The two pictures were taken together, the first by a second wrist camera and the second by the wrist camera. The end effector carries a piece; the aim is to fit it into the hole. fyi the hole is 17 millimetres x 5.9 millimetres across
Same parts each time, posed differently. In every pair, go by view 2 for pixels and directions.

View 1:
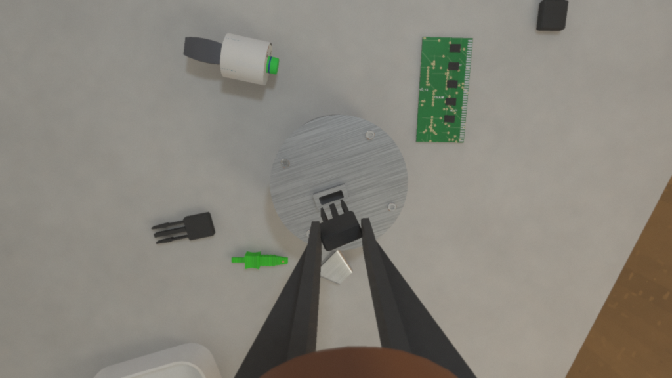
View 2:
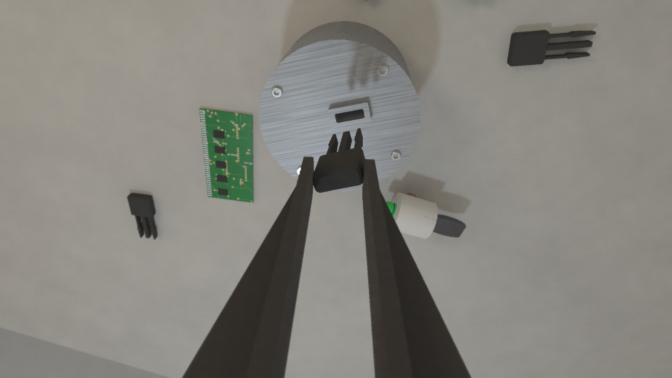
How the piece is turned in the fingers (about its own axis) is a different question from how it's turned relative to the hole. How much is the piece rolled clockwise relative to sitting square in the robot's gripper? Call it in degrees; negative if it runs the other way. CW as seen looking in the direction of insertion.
-18.3

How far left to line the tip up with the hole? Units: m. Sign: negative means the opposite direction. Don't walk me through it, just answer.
0.0000

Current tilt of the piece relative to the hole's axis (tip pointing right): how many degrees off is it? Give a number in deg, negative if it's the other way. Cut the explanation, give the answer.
3.0

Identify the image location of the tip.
(347, 135)

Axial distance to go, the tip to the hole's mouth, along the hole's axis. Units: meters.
0.0270 m

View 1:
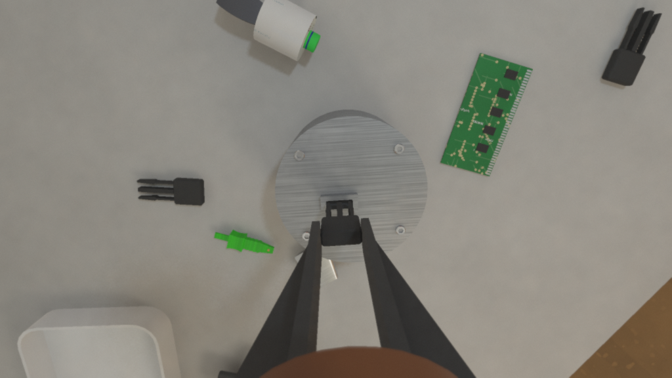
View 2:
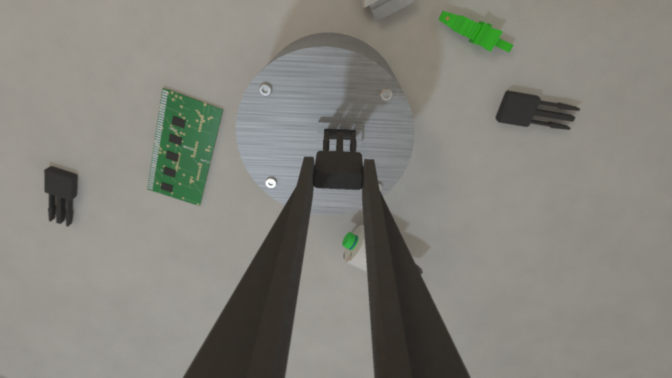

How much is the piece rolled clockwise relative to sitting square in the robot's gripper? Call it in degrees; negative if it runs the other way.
0.0

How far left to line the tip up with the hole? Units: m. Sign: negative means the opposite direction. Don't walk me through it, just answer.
0.0002

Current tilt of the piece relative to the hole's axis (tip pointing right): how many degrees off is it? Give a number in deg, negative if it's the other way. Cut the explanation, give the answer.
0.0

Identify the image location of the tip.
(340, 136)

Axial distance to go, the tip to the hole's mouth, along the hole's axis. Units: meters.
0.0028 m

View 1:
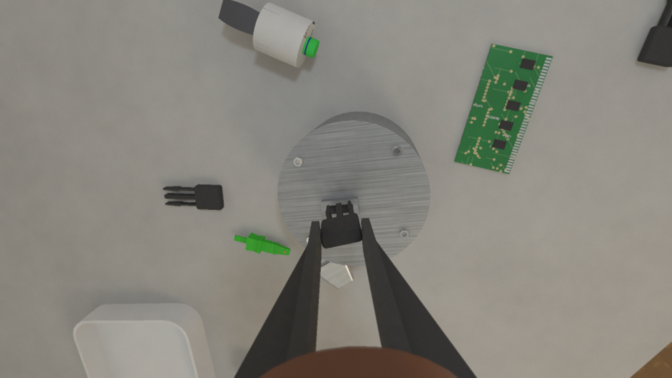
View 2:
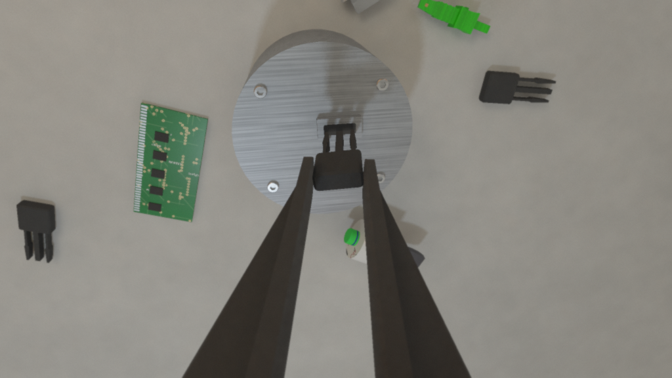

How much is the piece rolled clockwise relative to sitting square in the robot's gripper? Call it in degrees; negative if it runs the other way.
-9.0

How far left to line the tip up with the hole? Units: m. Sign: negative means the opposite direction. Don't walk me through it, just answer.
-0.0010

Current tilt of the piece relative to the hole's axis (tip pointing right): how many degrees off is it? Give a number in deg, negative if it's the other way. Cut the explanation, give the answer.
7.8

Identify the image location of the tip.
(340, 135)

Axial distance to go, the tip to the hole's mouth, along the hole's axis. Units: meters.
0.0025 m
